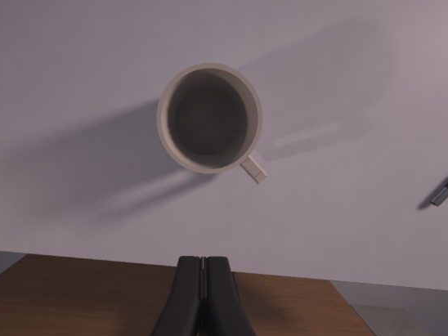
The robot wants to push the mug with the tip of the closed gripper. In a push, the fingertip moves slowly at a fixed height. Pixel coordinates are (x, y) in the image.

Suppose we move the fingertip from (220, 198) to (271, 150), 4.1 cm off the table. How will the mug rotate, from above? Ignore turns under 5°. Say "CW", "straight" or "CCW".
CCW
